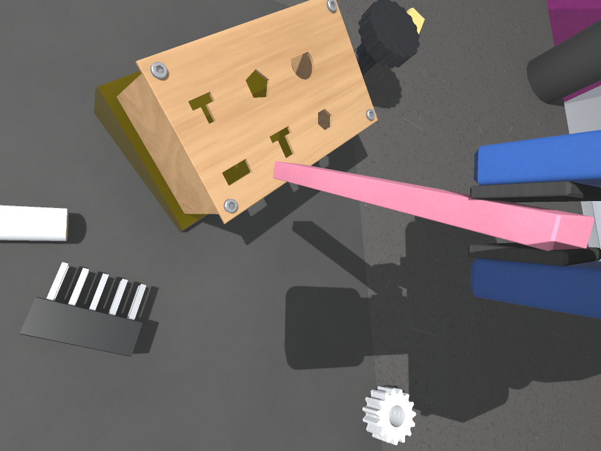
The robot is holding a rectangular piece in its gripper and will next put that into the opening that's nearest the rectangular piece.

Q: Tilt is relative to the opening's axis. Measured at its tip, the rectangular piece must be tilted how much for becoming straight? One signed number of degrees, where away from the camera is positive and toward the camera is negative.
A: -8°
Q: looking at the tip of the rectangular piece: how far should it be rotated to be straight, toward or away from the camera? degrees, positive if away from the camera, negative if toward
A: -8°
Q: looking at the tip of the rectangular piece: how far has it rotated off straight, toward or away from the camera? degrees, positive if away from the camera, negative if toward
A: +8°
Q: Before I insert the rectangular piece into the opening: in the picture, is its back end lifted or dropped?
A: Dropped
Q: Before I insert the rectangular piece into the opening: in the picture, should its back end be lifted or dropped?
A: Lifted
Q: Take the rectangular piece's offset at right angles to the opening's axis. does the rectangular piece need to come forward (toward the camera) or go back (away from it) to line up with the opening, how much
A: forward, 2 mm
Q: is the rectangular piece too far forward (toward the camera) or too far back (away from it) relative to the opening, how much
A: too far back, 2 mm
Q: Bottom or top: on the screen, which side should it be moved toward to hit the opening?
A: top
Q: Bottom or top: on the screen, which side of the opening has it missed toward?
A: bottom
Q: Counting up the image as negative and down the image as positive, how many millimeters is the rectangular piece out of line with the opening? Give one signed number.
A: +2 mm
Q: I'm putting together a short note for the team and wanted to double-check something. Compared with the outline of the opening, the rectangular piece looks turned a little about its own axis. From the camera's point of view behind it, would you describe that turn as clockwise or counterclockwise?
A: Clockwise
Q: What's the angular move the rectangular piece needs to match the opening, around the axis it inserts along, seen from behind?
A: 32 degrees counterclockwise
